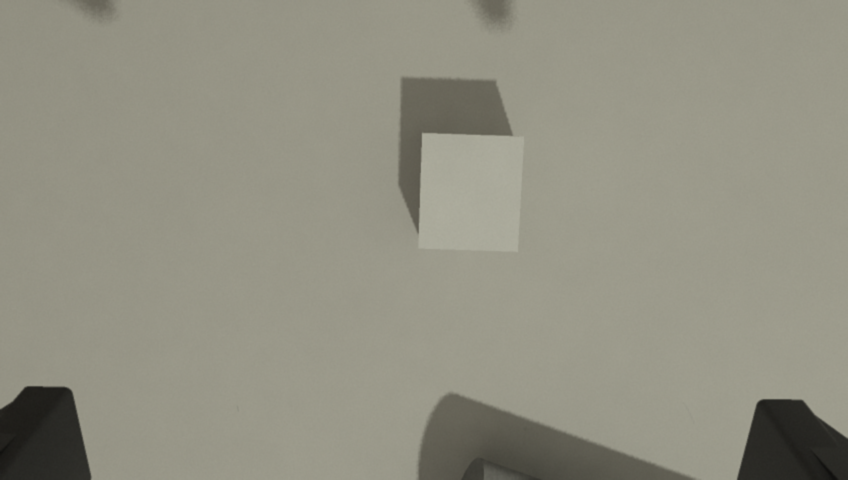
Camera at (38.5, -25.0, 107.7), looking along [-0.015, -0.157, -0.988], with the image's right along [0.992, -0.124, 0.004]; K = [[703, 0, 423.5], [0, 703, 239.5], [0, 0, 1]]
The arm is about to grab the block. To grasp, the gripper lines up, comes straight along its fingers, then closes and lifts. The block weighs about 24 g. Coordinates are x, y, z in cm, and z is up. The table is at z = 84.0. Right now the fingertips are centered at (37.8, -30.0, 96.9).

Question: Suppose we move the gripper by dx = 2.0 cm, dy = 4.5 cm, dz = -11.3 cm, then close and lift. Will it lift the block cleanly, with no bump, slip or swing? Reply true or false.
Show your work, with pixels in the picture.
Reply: Open fingertips: (292, 134) and (636, 141)
Their height above the table: 1.6 cm
Way in: clear.
The fingers overlap it by 1.2 cm from their tips.
Width at the pads: 2.9 cm
Once gripped, the pads press on it head-on.
Weight: about 24 g
Center of mass: (467, 189)
The pads can hold that.
Answer: true

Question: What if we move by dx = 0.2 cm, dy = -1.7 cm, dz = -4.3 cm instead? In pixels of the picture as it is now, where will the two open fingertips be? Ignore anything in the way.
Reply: (196, 420) and (669, 428)
